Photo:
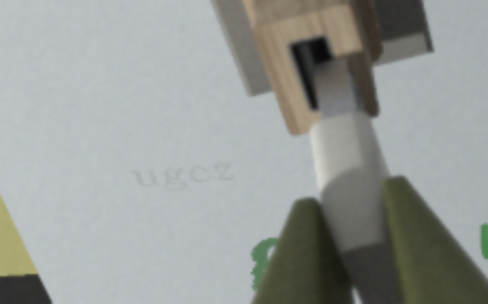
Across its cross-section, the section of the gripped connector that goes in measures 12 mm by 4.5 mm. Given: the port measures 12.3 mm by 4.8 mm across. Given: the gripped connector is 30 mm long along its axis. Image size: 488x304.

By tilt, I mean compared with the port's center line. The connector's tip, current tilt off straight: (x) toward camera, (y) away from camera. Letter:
x

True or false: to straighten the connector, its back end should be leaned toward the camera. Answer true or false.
true

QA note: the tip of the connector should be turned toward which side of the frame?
Right

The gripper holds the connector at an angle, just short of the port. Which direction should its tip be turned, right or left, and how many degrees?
Right, 2 degrees

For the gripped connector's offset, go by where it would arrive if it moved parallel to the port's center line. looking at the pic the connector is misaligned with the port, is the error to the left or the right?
to the right

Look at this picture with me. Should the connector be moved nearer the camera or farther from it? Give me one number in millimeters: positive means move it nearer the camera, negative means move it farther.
+3.1 mm

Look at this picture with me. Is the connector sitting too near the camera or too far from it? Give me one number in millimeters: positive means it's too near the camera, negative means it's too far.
-3.1 mm
